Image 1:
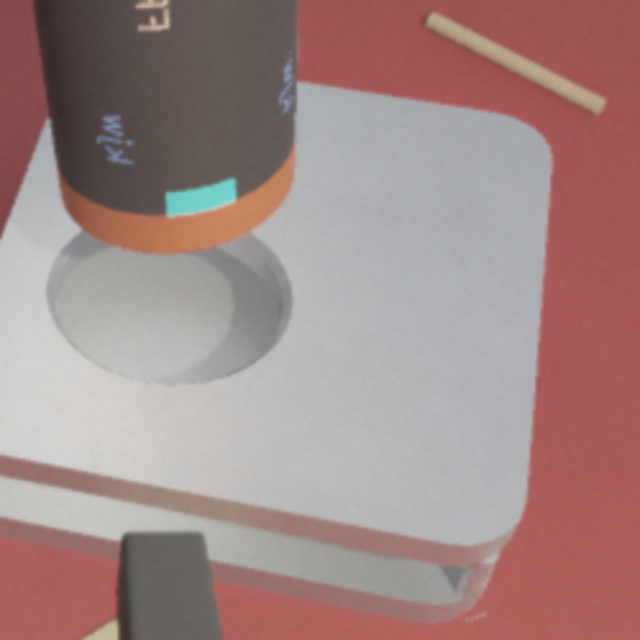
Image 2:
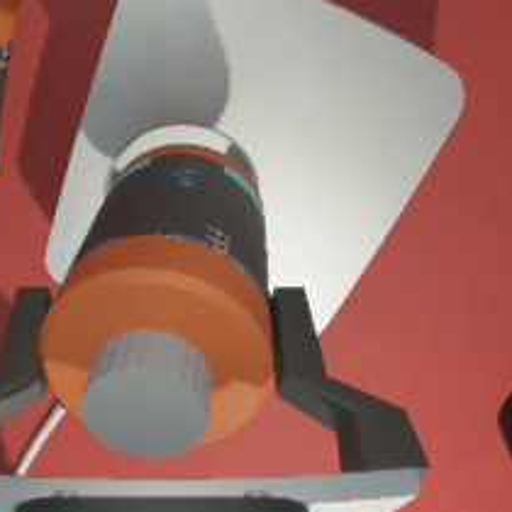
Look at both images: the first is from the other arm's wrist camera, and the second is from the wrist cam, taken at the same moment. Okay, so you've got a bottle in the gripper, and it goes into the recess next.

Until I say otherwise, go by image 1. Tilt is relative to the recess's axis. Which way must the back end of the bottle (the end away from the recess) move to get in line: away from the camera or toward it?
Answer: Toward it
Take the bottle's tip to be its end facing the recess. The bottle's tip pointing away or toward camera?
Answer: toward
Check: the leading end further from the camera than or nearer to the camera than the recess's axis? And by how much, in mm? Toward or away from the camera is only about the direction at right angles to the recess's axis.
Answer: 6 mm further
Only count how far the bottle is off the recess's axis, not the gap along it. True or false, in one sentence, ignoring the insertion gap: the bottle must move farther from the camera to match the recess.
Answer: False, it must not move farther from the camera.
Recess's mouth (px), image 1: [169, 291]
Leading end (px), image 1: [176, 184]
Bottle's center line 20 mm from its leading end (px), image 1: [171, 104]
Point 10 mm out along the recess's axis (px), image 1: [173, 259]
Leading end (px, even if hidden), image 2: [185, 216]
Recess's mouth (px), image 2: [181, 194]
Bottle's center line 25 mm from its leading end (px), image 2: [177, 254]
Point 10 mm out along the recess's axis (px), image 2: [182, 208]
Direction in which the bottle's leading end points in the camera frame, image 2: [0.13, -0.60, 0.79]
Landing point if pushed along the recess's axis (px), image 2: [182, 179]
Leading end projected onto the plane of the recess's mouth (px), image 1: [166, 272]
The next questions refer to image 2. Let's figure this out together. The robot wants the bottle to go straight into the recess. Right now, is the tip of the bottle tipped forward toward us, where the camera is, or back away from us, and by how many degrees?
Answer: Back away from us, 5.4 degrees.
